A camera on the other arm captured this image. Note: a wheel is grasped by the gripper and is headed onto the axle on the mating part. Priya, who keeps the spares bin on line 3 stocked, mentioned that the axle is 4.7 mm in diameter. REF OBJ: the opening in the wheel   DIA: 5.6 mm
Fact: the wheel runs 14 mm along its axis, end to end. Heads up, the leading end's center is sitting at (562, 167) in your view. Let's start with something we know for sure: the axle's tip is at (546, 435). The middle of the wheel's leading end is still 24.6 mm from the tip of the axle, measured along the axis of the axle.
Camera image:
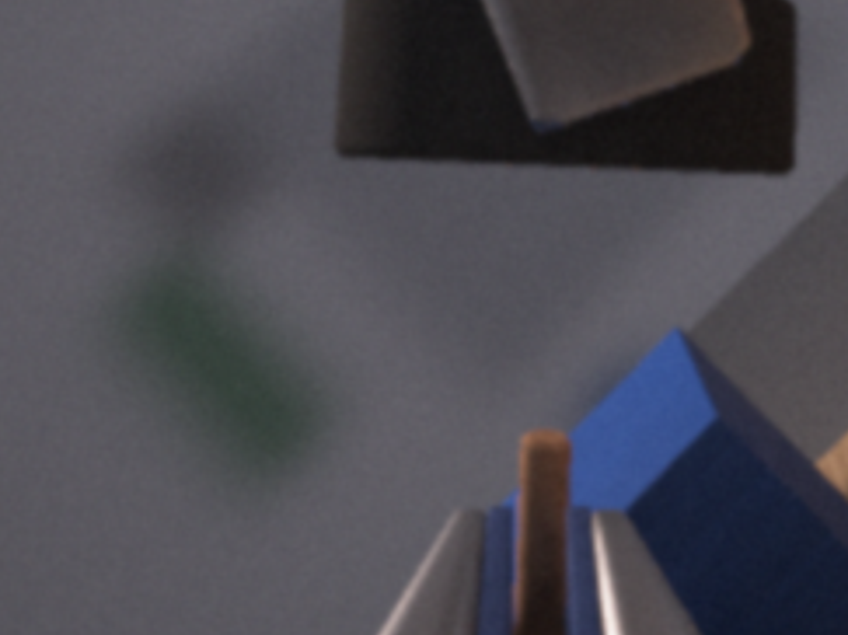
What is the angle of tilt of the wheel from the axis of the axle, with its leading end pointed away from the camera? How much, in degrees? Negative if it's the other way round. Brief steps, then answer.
If it were straight, the wheel would be seen about 90° from end-on
It's seen about 90° from end-on
Its tail end leans 90 - 90 = 0°
So: 0
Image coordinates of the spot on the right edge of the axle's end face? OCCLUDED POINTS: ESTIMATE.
(566, 436)
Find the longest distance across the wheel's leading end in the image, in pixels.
462
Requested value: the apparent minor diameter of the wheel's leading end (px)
6
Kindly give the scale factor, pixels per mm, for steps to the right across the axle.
10.9
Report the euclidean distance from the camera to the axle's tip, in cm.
8.4 cm
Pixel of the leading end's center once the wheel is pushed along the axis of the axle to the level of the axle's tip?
(552, 446)
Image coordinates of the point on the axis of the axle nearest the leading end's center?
(556, 166)
